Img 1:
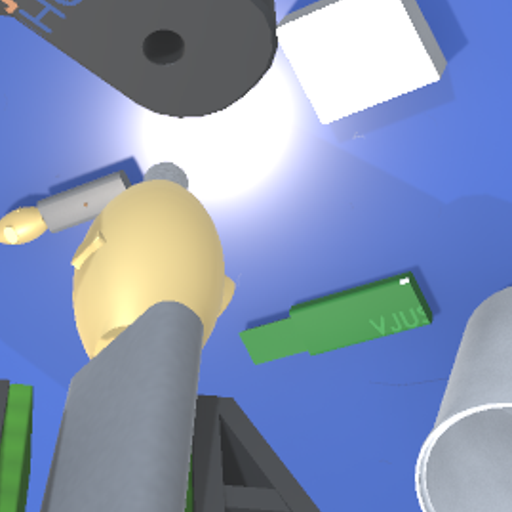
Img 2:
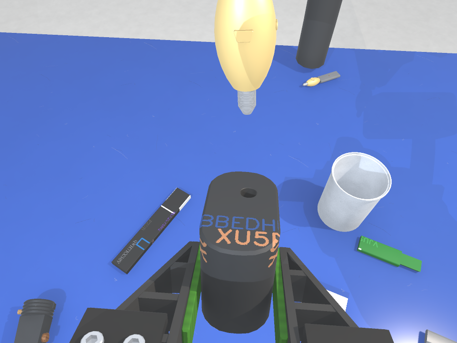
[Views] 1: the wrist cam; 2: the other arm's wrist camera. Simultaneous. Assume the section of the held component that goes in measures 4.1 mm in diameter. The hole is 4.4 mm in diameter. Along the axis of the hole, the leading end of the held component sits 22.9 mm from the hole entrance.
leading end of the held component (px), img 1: (167,171)
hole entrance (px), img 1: (164,47)
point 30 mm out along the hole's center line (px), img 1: (159,234)
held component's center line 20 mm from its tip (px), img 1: (146,295)
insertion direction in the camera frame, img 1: [0.07, -0.57, 0.82]
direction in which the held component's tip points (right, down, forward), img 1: [0.16, -0.43, 0.89]
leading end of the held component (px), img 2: (247,112)
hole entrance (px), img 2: (248,192)
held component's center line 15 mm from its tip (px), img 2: (245,47)
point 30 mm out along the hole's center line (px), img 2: (255,81)
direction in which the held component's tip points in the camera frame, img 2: [0.06, 0.76, 0.65]
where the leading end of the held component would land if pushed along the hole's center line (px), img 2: (242,193)
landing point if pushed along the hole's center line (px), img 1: (170,36)
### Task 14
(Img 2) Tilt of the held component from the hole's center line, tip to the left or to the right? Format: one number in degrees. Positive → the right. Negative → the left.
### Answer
+4
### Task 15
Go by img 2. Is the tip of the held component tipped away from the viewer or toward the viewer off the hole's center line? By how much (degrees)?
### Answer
9° away
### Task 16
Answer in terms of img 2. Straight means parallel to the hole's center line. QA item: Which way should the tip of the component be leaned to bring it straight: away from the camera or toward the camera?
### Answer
The tip should be leaned 9° toward the camera.
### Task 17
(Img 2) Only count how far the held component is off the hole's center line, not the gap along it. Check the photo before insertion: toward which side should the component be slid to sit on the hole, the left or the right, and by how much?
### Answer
The right, 2 mm
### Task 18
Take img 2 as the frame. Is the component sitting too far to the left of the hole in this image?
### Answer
Yes
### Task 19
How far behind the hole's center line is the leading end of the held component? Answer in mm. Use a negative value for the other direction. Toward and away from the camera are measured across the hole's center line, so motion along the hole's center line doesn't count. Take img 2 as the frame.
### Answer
0
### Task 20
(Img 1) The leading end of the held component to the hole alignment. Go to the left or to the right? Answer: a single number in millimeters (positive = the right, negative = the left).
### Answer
-1
